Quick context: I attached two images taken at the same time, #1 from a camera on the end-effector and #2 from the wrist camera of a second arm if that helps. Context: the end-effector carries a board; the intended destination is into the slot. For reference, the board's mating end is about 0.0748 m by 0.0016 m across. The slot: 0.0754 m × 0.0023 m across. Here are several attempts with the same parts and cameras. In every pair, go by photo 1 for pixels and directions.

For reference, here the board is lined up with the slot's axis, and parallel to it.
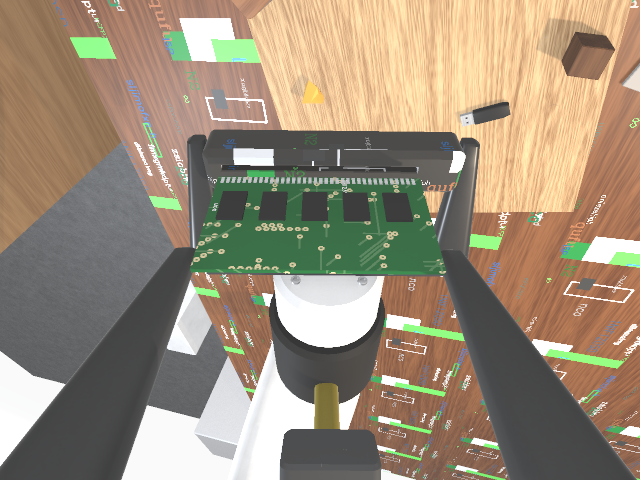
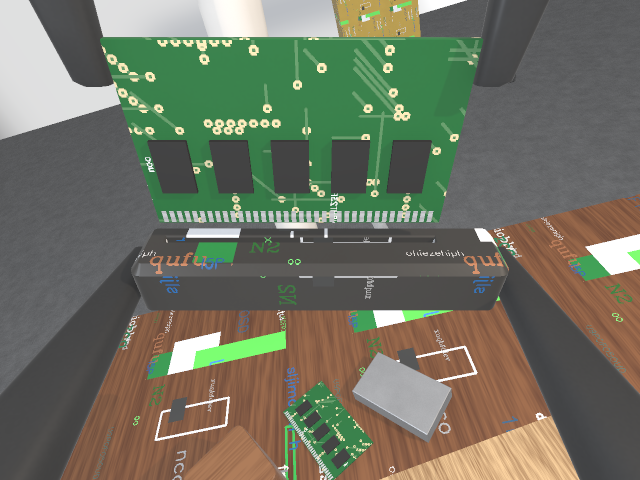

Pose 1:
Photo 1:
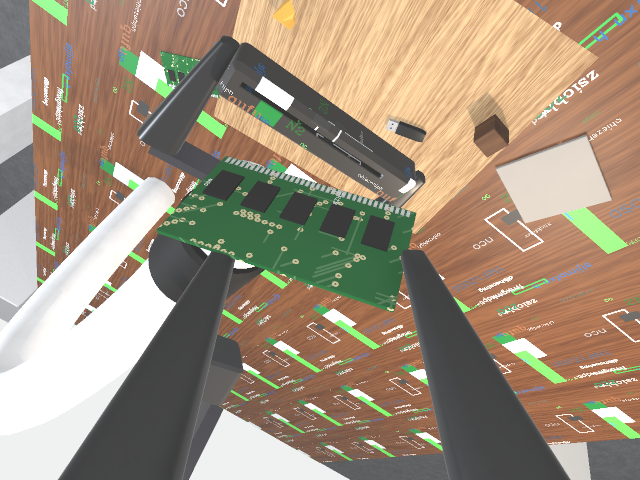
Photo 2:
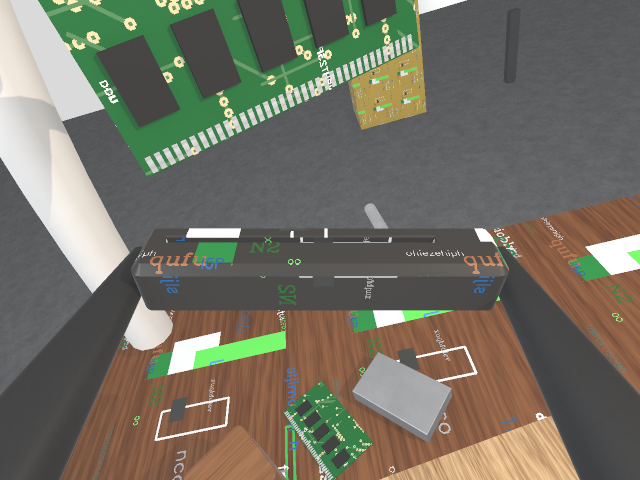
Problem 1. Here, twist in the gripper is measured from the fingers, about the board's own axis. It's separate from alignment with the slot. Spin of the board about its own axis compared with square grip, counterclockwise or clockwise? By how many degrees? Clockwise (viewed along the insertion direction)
Clockwise, 6.8°
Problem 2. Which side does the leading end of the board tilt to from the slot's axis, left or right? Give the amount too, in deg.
Right, 12.8°
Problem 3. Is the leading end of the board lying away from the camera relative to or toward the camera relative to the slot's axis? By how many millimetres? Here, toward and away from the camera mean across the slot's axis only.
Toward, 6 mm
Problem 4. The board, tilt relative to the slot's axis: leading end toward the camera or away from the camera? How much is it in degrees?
Away, 9.0°
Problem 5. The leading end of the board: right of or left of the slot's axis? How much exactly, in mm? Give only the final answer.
Right, 3 mm

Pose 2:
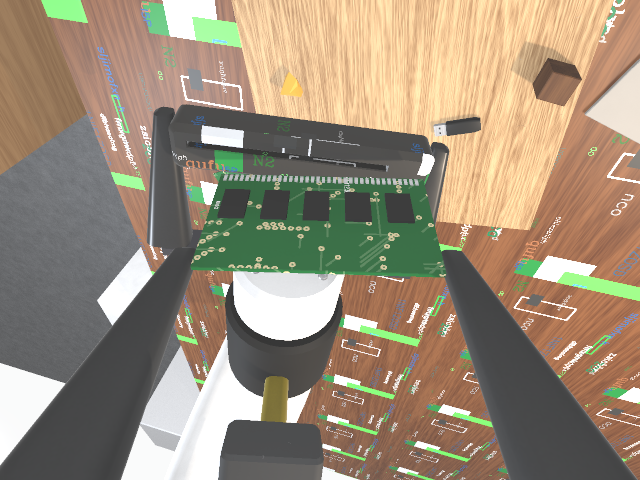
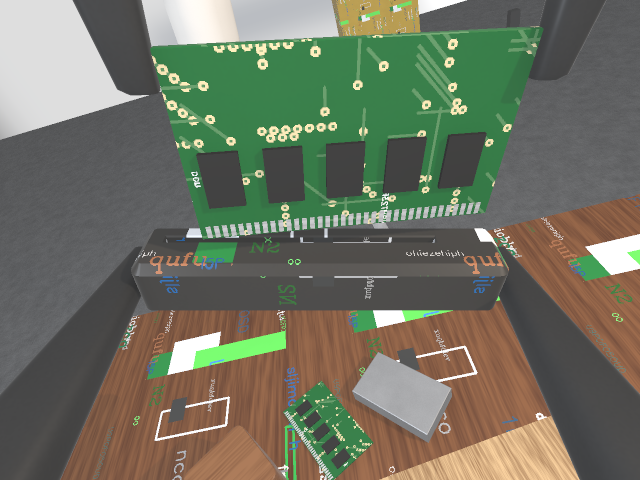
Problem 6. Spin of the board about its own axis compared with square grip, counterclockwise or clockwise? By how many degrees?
0.0°
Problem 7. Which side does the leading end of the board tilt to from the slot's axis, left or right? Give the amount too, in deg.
Right, 1.0°
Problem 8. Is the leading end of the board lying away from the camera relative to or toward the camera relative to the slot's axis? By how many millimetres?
Away, 3 mm
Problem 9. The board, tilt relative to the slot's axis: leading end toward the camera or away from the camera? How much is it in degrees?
Toward, 0.6°
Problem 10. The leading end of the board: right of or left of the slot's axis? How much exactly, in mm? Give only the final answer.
Right, 13 mm

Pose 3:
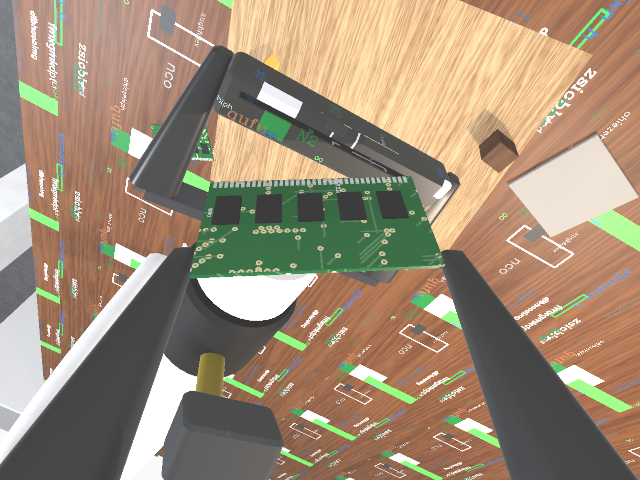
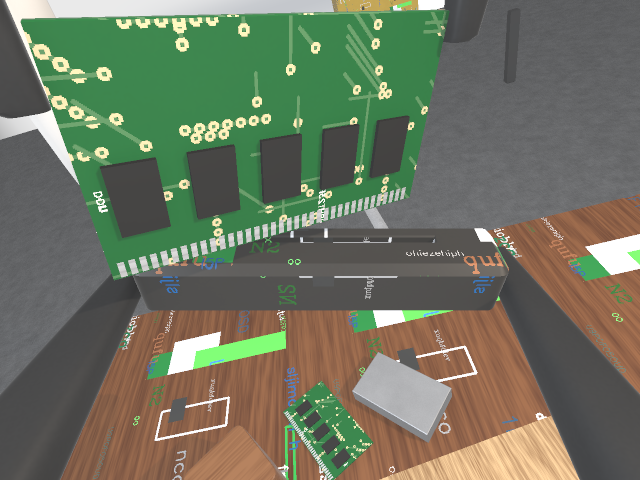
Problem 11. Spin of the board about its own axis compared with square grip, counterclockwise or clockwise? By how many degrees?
0.0°
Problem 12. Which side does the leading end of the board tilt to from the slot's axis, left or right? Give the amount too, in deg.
Left, 3.9°
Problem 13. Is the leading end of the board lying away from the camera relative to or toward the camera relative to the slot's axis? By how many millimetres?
Away, 9 mm
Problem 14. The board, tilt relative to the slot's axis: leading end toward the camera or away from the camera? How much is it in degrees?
Away, 1.0°
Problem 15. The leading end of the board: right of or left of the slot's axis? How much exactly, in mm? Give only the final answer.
Left, 8 mm

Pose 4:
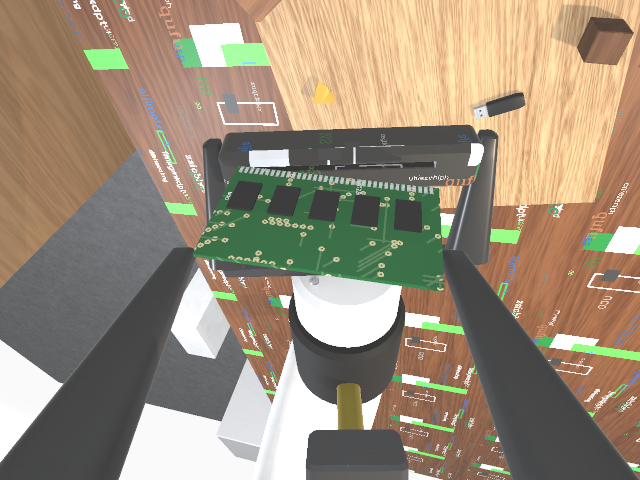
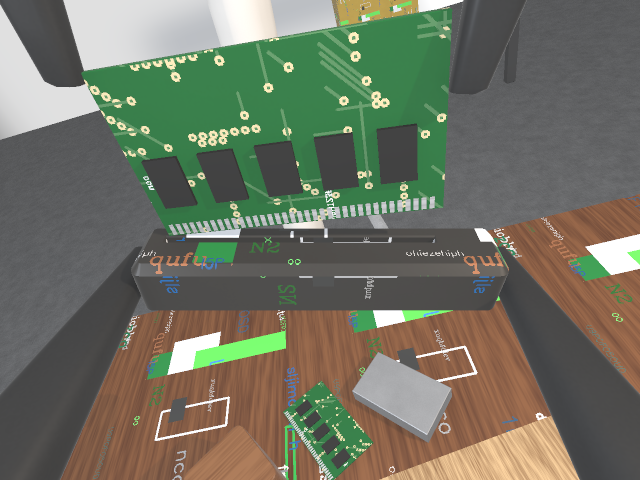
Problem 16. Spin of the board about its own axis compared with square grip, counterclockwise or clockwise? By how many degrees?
Counterclockwise, 0.1°
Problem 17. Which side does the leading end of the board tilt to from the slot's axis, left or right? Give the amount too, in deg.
Right, 9.6°
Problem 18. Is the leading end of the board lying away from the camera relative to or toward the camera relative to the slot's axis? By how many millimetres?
0 mm
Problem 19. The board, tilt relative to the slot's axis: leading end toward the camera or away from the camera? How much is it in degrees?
Toward, 0.9°
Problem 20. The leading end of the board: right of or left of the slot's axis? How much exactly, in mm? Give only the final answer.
0 mm

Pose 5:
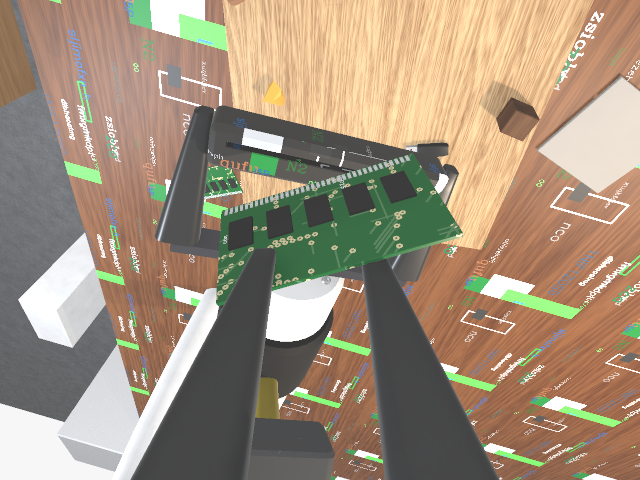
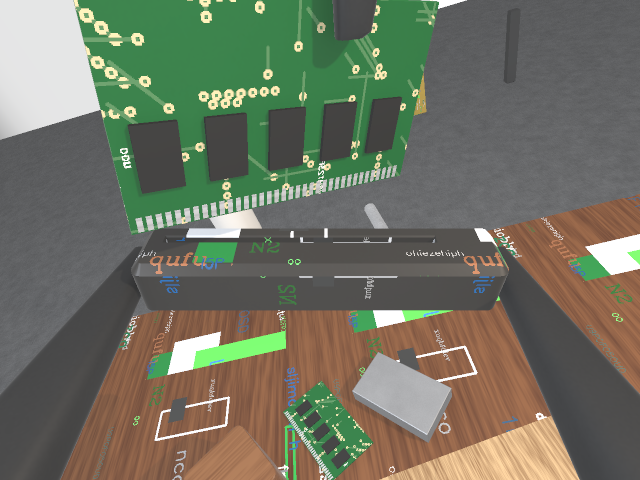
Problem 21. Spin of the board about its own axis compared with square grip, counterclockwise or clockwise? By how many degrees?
Counterclockwise, 14.9°
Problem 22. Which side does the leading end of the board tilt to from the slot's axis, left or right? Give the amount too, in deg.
Left, 5.7°
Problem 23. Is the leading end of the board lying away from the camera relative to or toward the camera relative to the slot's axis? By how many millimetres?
Toward, 1 mm
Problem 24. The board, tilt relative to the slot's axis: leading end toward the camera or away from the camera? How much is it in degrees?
Away, 1.6°
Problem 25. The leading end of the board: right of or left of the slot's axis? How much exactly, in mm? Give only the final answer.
Left, 3 mm
